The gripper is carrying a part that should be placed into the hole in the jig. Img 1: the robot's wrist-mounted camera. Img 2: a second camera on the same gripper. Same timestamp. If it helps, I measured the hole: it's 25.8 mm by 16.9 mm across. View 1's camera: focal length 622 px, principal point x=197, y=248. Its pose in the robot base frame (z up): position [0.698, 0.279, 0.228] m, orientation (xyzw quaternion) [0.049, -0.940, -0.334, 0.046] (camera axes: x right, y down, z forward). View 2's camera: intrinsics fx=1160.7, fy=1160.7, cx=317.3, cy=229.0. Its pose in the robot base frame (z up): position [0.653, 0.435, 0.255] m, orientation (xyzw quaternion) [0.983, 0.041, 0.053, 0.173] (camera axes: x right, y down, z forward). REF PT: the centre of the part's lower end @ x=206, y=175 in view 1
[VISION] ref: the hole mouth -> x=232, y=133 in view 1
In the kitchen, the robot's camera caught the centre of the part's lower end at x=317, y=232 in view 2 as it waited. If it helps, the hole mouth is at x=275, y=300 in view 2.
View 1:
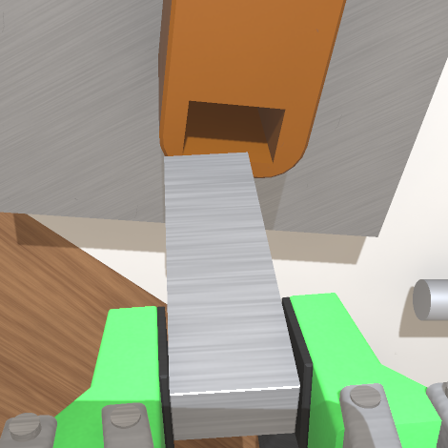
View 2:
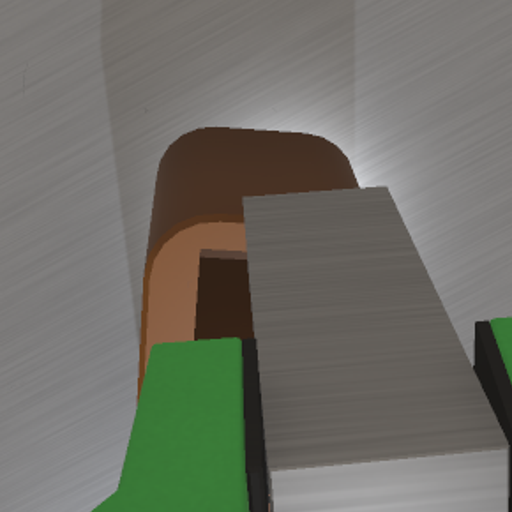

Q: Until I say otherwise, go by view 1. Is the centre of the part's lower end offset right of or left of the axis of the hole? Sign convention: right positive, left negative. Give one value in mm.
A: -9.0

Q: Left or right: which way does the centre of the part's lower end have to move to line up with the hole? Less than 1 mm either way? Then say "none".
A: Right

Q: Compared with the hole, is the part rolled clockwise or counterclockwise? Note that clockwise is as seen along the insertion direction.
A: Counterclockwise

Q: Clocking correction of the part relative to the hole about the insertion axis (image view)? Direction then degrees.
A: CW 8.7 deg

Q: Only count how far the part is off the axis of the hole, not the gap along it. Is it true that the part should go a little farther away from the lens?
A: No

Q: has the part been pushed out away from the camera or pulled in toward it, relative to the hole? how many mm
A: pushed out away from the camera, 11.0 mm
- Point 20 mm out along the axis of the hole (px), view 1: x=240, y=173
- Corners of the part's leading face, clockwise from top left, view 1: x=164, y=156, x=247, y=151, x=246, y=194, x=167, y=198
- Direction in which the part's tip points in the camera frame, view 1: [-0.05, -0.63, 0.77]
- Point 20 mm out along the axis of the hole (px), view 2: x=282, y=354
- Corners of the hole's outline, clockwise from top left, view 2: x=200, y=248, x=357, y=258, x=346, y=350, x=193, y=342
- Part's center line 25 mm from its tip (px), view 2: x=333, y=293
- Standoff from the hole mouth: 1.6 mm
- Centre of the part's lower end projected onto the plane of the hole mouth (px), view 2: x=316, y=228
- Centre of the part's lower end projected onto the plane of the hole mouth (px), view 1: x=206, y=172
